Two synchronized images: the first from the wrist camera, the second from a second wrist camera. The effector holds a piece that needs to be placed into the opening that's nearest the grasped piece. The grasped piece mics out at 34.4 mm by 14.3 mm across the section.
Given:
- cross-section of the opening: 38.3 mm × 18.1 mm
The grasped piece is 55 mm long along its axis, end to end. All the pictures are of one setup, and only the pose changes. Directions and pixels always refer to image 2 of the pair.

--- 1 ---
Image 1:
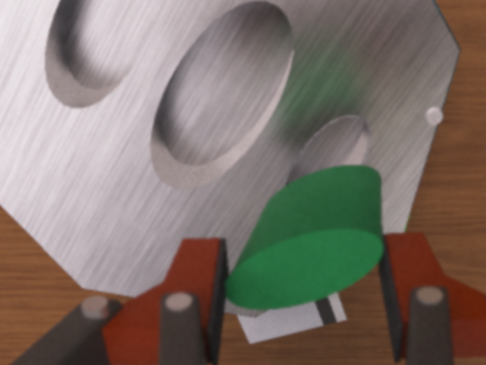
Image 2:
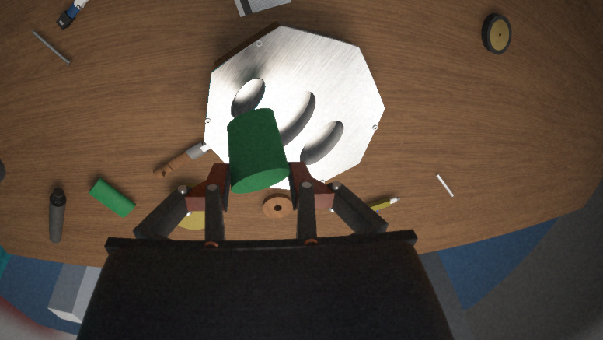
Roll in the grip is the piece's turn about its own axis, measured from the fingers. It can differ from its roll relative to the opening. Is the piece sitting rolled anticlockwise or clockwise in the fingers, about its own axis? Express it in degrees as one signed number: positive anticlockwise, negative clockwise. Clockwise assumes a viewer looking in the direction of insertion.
+20
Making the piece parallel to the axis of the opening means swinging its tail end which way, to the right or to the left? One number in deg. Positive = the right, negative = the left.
-4
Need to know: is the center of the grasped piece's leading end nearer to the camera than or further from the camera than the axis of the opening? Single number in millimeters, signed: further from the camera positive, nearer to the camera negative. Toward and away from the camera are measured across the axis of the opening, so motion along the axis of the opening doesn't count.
+3.7
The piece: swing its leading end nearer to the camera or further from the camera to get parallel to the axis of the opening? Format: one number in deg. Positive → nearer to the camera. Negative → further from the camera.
-10
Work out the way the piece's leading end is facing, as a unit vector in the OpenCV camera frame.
[-0.13, -0.75, 0.64]

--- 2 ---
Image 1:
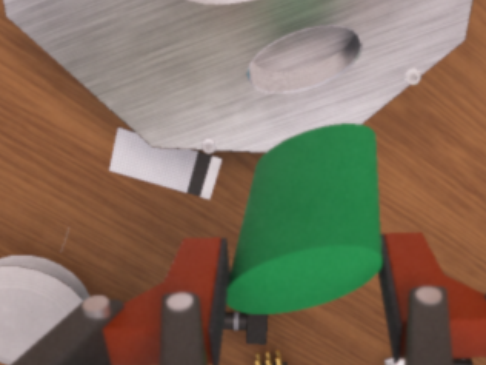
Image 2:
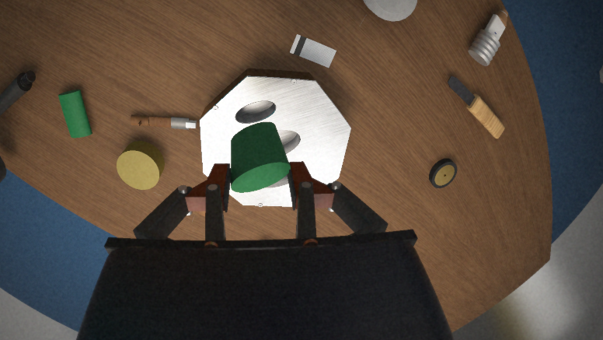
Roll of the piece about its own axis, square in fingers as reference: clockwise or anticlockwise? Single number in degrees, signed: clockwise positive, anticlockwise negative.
-21
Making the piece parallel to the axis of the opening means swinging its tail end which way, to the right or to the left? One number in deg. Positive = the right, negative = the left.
-4
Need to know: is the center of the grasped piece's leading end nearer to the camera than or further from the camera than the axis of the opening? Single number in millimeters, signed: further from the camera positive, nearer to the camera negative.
-6.0
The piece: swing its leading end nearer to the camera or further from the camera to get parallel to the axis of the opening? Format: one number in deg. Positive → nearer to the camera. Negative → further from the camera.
+1
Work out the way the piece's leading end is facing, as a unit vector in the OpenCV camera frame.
[-0.09, -0.56, 0.82]

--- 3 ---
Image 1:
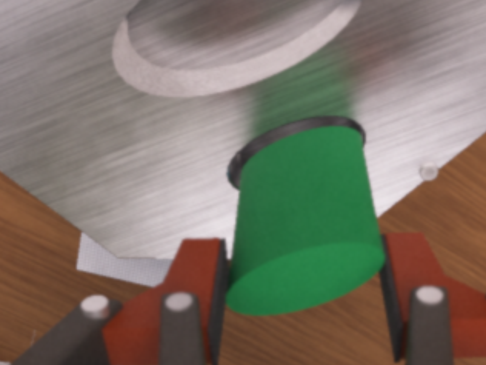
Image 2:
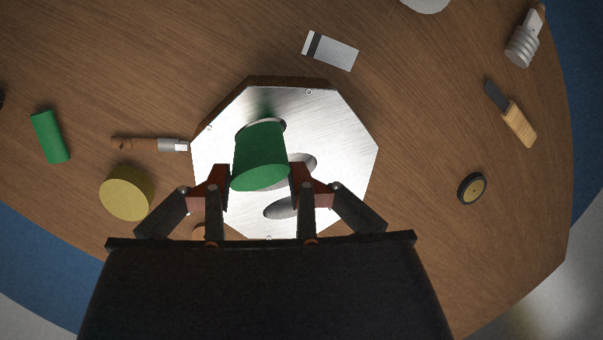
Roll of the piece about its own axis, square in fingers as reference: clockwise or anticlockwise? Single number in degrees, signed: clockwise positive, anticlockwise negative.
-20
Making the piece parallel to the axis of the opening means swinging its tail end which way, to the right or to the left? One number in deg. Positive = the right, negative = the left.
0
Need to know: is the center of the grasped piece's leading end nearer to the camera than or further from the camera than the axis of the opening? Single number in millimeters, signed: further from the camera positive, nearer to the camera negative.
-0.1
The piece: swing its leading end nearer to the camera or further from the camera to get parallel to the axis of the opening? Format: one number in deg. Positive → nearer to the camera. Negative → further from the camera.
0
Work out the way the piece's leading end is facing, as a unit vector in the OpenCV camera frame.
[-0.02, -0.59, 0.81]
